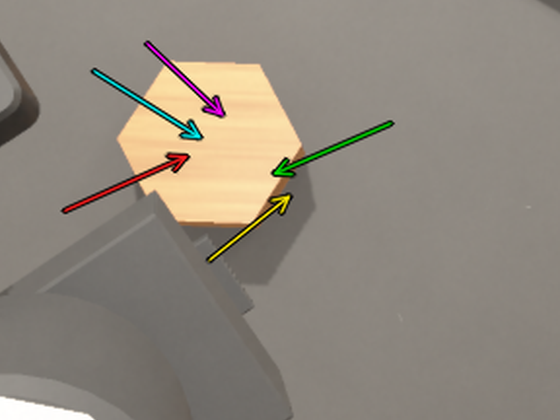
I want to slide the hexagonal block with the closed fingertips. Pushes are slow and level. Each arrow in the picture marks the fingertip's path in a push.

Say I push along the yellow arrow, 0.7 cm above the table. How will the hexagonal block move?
It slides, and turns counterclockwise by about 20° (seen from above).
